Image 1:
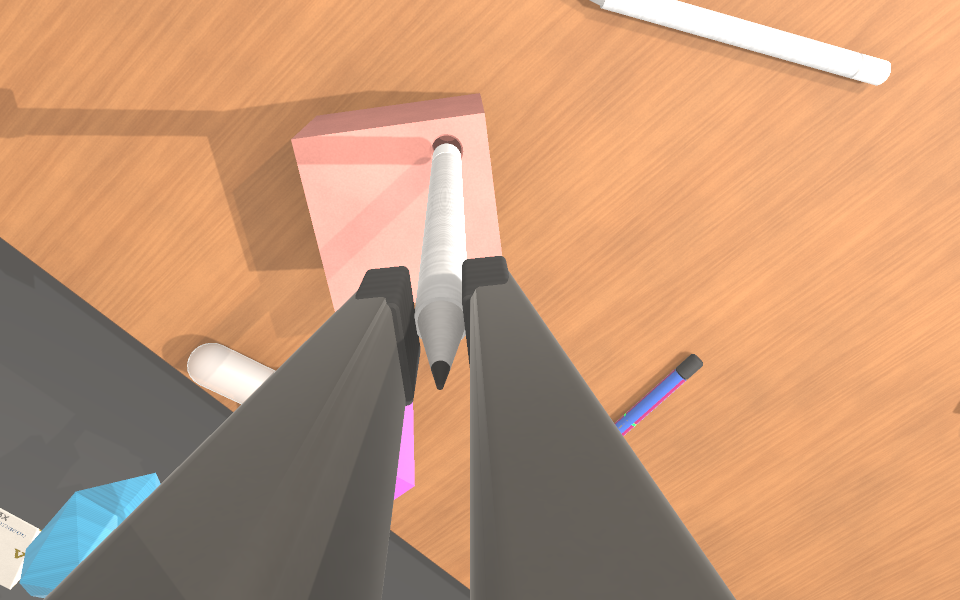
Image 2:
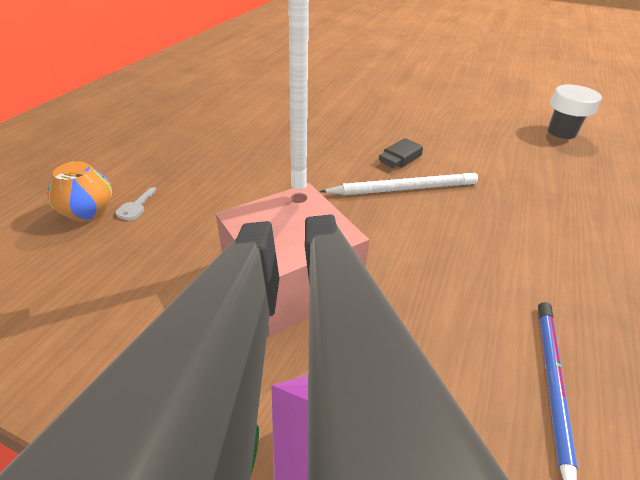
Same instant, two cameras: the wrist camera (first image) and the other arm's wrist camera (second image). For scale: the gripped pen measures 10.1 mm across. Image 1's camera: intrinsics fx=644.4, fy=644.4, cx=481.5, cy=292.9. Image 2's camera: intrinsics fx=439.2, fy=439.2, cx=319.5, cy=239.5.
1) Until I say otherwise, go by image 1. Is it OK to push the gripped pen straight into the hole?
Yes. It's lined up and straight, so guide it straight in.
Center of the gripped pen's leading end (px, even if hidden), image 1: (446, 157)
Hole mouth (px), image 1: (446, 151)
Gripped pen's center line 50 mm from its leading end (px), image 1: (445, 199)
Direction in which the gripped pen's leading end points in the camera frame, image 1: [-0.04, -0.43, 0.90]
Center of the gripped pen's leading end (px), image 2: (298, 186)
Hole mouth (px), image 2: (298, 197)
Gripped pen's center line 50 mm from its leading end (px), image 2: (298, 115)
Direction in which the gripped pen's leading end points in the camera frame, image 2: [-0.03, 0.76, 0.65]
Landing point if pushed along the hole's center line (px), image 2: (298, 197)
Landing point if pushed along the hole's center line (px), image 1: (447, 151)

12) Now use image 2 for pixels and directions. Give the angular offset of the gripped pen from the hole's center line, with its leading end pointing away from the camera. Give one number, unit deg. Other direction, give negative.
0
